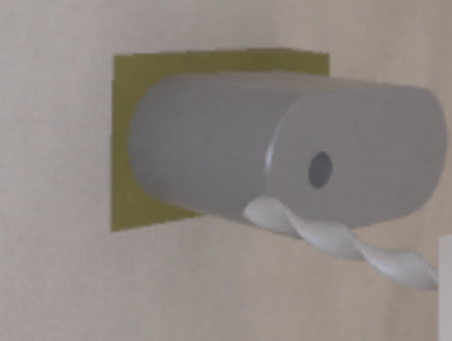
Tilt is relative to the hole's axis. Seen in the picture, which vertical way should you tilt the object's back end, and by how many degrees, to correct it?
Up, 6°

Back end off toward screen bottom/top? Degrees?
Toward screen bottom, 6°

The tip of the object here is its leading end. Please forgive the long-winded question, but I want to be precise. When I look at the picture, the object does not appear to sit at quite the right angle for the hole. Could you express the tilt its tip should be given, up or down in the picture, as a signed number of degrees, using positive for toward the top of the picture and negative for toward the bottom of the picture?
-6°

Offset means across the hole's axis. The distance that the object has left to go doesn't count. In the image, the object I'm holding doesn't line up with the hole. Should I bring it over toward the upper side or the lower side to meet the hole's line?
upper

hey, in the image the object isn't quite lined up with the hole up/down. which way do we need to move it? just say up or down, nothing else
up

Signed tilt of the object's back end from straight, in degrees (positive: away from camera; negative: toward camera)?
+3°

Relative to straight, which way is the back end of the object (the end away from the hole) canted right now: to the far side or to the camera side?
Far side

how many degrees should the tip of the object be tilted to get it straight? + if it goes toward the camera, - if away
-3°

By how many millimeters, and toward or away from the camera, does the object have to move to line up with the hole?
19.5 mm away from the camera.
